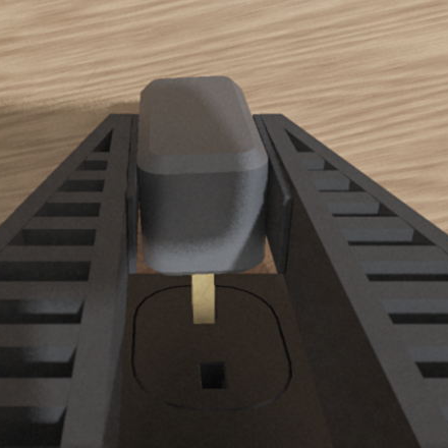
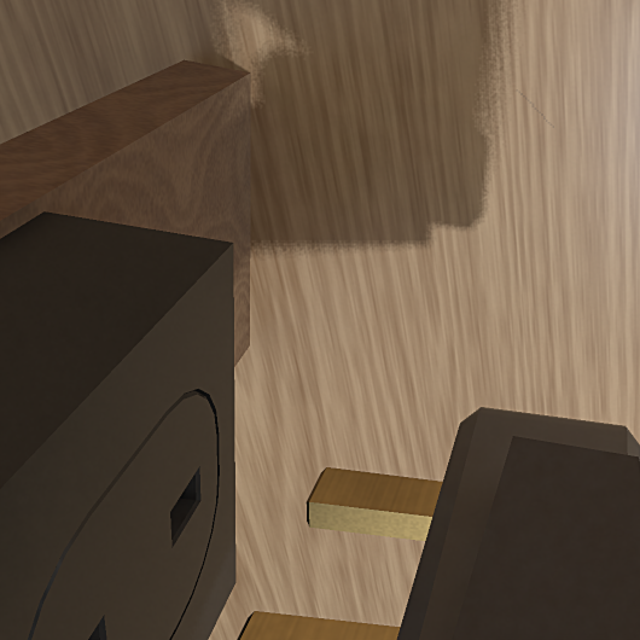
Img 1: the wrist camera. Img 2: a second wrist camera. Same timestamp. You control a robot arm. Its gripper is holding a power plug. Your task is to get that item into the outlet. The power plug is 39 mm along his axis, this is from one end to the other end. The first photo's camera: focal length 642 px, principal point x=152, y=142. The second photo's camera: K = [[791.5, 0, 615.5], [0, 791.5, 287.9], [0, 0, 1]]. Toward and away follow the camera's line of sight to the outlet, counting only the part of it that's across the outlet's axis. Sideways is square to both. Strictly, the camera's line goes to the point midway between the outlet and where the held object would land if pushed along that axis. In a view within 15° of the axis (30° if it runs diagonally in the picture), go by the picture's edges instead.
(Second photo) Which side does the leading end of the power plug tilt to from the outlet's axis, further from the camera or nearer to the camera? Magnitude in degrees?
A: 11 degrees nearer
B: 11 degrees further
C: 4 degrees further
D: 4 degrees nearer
C
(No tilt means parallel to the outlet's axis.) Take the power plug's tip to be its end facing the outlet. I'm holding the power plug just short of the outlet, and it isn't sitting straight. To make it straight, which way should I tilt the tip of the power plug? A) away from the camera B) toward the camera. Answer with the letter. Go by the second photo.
B
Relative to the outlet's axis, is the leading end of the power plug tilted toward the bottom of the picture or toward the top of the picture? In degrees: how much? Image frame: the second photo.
0 degrees
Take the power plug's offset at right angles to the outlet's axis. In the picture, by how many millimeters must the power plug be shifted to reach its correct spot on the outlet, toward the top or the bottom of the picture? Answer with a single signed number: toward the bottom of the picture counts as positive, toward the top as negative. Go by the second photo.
+2.9 mm
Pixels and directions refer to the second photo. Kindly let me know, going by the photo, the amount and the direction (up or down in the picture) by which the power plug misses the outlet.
Up, 2.9 mm
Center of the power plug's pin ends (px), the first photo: x=199, y=281
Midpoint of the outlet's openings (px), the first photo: x=208, y=339
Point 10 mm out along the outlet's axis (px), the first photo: x=209, y=300
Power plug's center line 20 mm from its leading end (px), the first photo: x=197, y=199
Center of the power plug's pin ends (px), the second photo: x=279, y=564
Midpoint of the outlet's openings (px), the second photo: x=141, y=578
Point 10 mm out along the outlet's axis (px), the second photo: x=238, y=589
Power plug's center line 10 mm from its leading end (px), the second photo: x=371, y=575
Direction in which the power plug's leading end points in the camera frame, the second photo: [-0.99, -0.14, -0.07]
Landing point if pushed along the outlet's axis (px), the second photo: x=148, y=549
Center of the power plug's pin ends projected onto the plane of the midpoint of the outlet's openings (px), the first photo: x=197, y=333
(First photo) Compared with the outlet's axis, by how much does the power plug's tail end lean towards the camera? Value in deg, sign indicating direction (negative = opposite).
3
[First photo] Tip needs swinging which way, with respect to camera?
Toward the camera.
